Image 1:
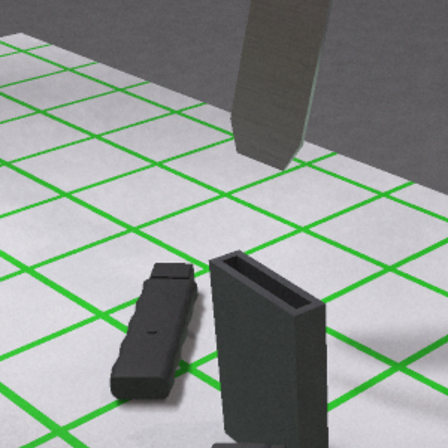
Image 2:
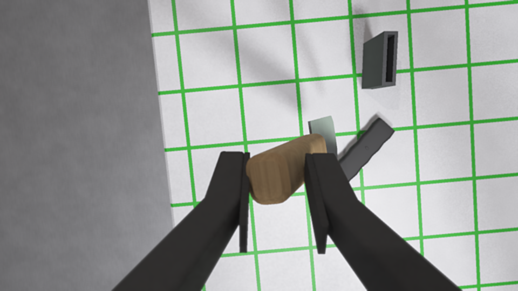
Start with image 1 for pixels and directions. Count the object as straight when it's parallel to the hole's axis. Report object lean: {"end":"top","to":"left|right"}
{"end":"top","to":"right"}

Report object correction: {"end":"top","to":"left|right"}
{"end":"top","to":"left"}

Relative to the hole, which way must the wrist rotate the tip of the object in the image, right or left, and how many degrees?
Right, 14.1 degrees

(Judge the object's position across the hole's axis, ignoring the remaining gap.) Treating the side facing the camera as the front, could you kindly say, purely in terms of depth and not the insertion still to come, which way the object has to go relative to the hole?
Toward the front

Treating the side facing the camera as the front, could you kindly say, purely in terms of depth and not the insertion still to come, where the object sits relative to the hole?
Behind it

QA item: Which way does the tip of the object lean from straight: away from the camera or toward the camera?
The tip leans 11.6° toward the camera.

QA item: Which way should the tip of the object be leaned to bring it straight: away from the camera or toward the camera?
The tip should be leaned 11.6° away from the camera.

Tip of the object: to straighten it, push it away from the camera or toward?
Away
